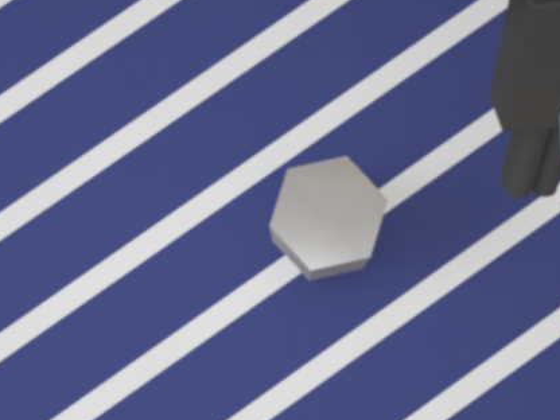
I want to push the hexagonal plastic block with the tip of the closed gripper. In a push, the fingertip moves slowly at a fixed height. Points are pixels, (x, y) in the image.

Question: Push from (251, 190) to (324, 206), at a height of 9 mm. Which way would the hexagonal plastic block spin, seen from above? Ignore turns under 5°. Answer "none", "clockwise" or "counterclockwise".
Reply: clockwise
